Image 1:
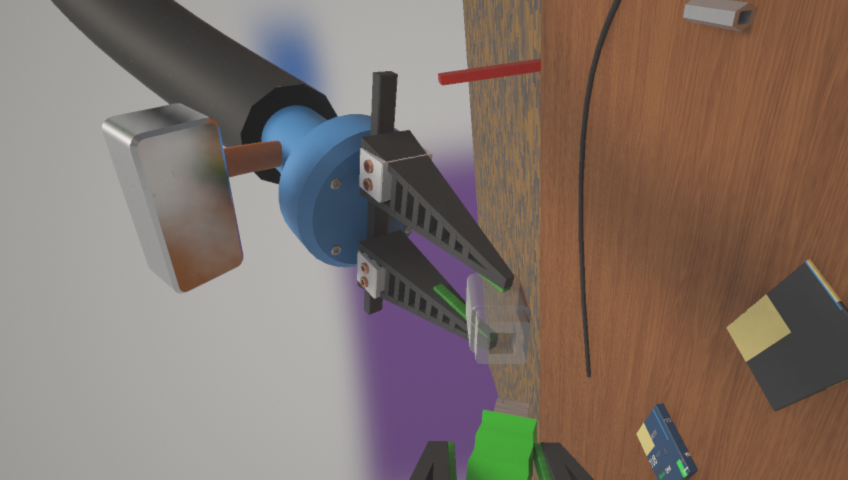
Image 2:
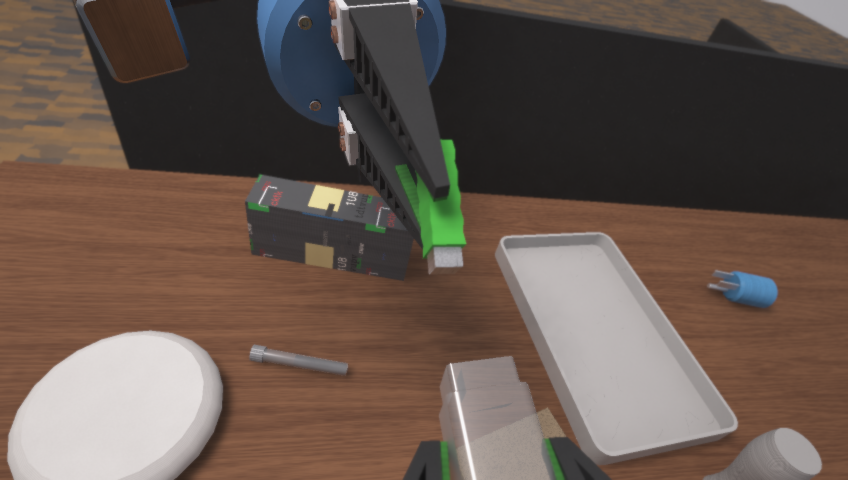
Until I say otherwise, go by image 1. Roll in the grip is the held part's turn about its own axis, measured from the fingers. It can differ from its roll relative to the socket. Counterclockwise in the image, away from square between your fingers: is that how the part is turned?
Yes
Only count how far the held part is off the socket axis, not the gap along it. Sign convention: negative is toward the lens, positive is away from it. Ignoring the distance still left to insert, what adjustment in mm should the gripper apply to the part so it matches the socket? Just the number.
2.0
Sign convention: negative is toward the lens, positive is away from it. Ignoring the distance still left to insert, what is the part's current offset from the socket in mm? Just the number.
-2.0
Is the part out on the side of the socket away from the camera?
No
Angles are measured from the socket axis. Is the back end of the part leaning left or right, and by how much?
Left, 18°
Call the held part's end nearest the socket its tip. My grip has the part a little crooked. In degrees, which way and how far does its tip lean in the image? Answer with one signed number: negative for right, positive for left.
-18°
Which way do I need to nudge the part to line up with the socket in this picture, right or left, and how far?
Right, 0.9 mm
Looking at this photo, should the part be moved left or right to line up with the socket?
It should be moved right.
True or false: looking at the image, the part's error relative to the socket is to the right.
False
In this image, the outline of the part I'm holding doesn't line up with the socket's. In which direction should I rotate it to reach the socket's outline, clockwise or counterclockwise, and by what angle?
Clockwise, 5°.
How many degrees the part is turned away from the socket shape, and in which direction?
5° counterclockwise
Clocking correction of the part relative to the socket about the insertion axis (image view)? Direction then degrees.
CW 5 deg
